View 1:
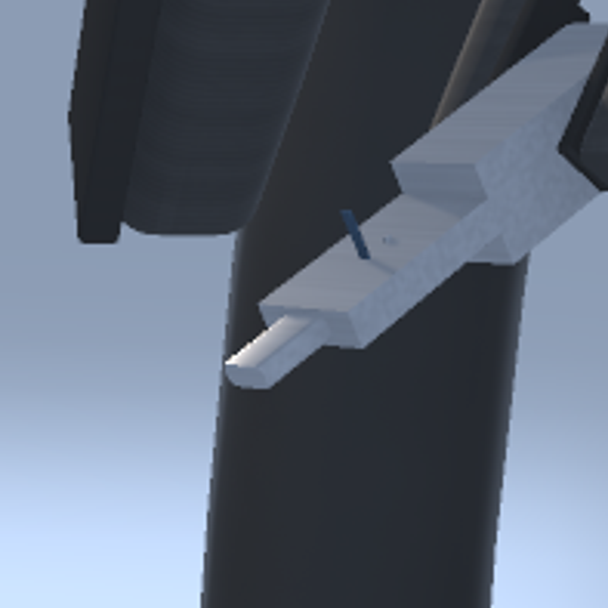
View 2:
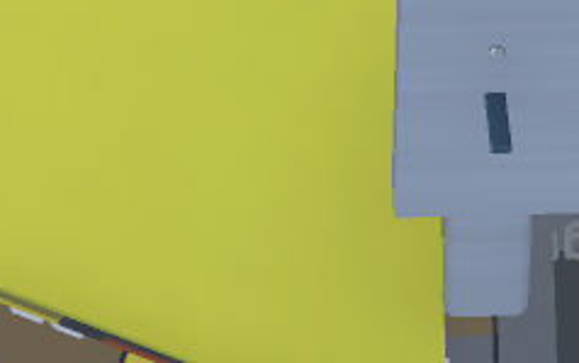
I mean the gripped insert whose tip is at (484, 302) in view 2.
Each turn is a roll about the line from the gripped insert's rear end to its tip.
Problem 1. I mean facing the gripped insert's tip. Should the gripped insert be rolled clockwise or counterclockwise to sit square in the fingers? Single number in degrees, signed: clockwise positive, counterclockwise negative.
-4
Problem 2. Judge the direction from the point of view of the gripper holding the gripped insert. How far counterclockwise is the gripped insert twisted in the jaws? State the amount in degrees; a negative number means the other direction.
4
